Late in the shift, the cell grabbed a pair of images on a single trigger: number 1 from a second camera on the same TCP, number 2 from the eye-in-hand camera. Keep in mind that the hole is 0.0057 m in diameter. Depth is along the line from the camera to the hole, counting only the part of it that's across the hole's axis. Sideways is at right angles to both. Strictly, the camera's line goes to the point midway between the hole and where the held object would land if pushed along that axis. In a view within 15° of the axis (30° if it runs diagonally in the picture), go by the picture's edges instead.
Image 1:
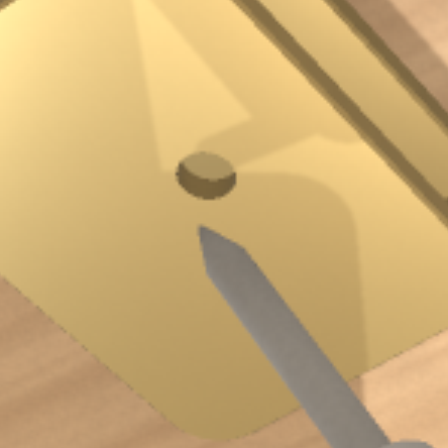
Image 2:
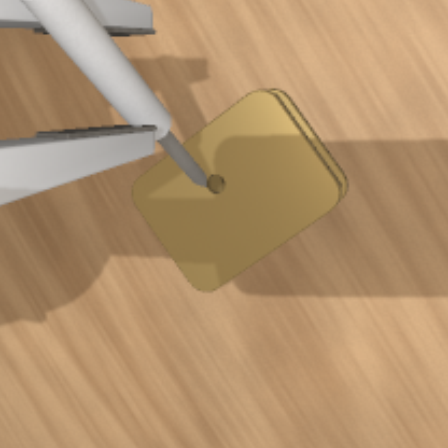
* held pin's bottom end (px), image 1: [200, 227]
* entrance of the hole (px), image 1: [206, 176]
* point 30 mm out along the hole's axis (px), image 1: [163, 397]
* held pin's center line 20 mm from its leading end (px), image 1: [291, 350]
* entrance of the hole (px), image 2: [215, 183]
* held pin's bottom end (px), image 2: [206, 186]
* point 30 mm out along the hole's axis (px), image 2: [180, 200]
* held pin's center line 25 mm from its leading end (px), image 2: [174, 148]
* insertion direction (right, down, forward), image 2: [0.18, -0.05, 0.98]
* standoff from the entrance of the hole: 8.0 mm
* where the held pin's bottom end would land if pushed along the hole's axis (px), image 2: [214, 182]
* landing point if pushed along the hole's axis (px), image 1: [211, 173]
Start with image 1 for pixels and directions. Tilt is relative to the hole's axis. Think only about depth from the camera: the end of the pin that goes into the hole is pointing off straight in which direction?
Away from the camera
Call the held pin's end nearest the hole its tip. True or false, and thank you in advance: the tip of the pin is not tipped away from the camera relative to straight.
False
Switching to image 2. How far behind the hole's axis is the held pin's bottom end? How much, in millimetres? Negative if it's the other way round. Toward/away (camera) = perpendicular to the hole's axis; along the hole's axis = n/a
0.0
